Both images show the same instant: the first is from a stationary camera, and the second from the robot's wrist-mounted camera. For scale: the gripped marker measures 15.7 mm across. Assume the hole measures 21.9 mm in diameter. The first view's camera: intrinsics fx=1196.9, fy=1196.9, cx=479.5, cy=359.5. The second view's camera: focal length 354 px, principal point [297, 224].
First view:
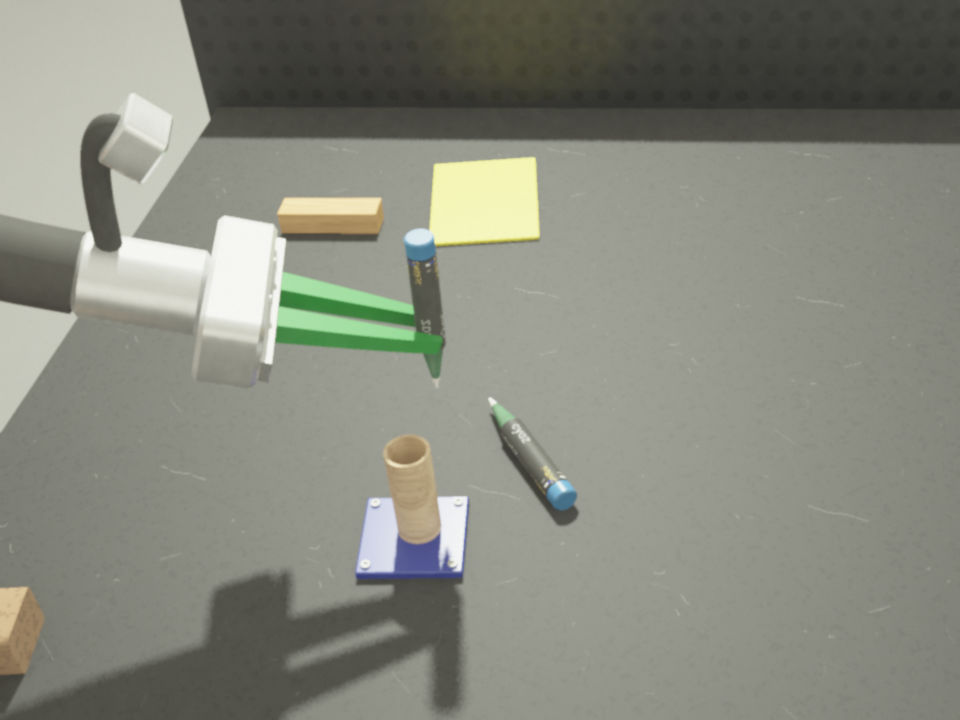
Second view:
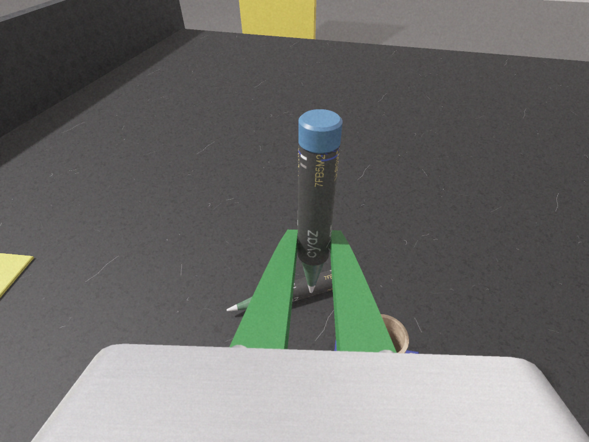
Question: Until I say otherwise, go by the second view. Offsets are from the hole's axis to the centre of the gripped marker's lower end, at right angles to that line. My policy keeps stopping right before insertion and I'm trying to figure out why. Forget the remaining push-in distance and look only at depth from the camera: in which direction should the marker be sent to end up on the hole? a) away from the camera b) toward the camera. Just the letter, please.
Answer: b

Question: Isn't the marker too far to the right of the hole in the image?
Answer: No
